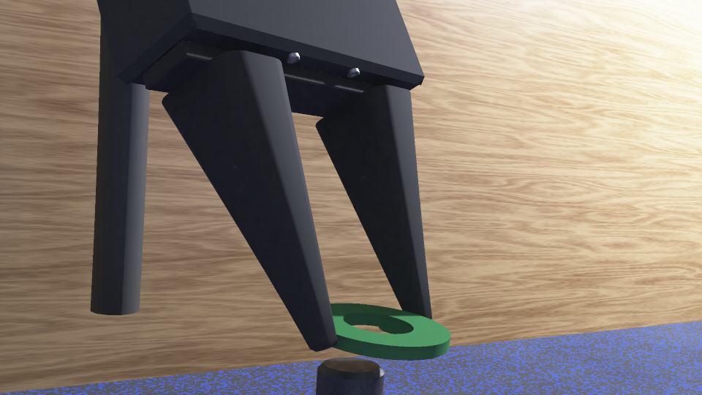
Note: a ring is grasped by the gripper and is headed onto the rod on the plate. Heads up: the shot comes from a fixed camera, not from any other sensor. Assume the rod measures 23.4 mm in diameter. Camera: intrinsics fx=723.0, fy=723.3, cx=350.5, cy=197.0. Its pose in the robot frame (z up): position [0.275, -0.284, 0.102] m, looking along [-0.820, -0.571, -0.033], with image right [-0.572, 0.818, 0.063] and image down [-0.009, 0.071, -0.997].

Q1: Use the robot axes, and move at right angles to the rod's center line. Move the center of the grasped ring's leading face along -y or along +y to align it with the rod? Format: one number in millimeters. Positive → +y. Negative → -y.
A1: -10
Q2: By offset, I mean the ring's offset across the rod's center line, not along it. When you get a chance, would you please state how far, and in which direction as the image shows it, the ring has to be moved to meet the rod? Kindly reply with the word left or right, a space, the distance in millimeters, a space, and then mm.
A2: left 8 mm
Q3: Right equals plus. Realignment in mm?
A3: -8 mm
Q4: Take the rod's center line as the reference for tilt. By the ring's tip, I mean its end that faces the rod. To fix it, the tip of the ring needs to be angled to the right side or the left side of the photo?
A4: It needs to be angled to the right side.
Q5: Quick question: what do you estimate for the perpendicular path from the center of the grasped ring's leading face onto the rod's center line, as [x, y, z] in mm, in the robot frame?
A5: [-0.8, -10.0, 0.0]
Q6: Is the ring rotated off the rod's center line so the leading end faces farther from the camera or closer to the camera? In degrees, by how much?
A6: 3 deg farther
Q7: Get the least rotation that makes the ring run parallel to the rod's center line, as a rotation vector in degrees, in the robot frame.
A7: [5, 0, 0]
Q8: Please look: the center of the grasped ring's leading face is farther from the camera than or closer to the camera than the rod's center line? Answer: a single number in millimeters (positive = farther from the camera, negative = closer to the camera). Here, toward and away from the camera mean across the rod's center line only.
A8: -6
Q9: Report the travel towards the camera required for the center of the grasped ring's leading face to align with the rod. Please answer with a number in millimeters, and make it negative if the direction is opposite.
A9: -6
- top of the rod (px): (351,364)
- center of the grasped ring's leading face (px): (376,335)
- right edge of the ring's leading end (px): (448,346)
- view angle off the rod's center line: 75 deg
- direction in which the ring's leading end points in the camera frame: [-0.14, 0.99, 0.09]
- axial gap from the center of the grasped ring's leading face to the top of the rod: 12 mm
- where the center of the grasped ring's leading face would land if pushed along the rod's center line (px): (374,370)
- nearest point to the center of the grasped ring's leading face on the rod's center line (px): (353,330)
